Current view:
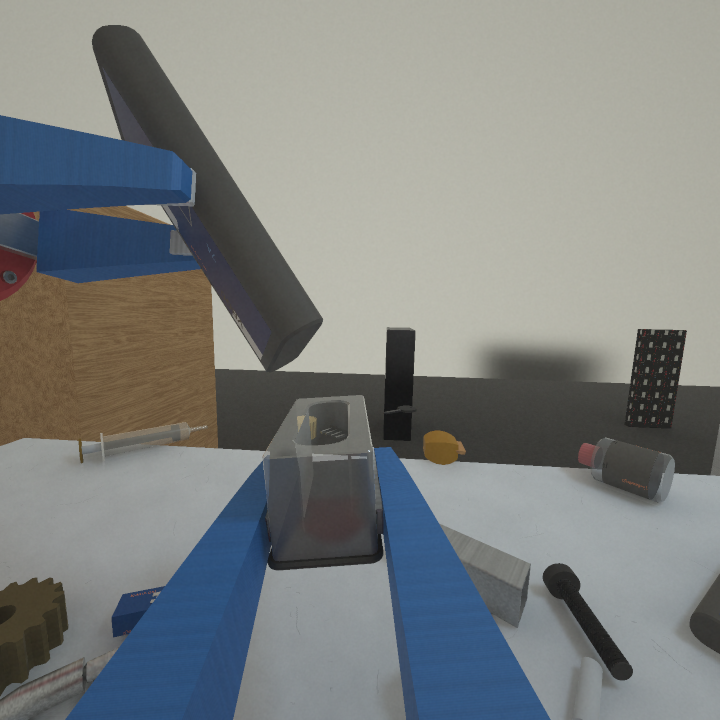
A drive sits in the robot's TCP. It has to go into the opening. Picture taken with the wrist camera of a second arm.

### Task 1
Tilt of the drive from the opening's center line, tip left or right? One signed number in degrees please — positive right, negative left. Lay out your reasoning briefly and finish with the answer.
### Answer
Tip at (293, 350)
50 mm back along its center line: (211, 223)
If it were straight, that would be at (278, 186)
The difference has a component of 76.8 px left
At about 3.31 px/mm, that's 76.8 / 3.31 = 23.2 mm
Its tail end leans asin(23.2 / 50) = 28° that way, so its tip points right
Answer: 28
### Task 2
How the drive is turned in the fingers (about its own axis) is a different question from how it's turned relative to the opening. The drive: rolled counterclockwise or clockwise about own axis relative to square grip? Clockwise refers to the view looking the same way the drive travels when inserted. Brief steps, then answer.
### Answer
Across its tip, its midline runs from (276, 359) to (308, 342)
Square in the fingers, that would run from (277, 361) to (308, 340)
So it's rolled about 29° counterclockwise
Answer: counterclockwise
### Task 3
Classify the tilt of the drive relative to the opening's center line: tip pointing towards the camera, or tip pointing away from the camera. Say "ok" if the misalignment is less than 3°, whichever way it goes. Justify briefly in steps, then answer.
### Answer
If it were straight, the drive would be seen about 84° from end-on
It's seen about 99° from end-on
Its tail end leans 99 - 84 = 15° away from the camera, so its tip points towards the camera
Answer: towards
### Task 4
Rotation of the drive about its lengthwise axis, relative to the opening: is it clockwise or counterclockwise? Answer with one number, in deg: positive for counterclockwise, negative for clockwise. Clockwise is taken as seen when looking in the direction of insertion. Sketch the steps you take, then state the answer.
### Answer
Across its tip, its midline runs from (276, 359) to (308, 342)
Matched to the opening, that would run from (276, 361) to (309, 340)
So it's rolled about 28° counterclockwise
Answer: 28
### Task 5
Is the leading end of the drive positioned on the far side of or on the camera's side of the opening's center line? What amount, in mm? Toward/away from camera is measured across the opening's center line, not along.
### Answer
camera's side, 3.5 mm
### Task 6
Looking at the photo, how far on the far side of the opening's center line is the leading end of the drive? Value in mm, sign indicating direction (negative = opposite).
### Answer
-3.5
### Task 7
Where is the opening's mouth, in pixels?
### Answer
(325, 418)
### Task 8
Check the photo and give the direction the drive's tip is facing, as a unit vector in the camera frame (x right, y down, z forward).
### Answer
[0.54, 0.84, -0.03]
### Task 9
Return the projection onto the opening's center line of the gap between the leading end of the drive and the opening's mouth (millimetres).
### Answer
24.9 mm
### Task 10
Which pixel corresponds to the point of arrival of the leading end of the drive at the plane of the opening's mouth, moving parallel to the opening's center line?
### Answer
(299, 424)
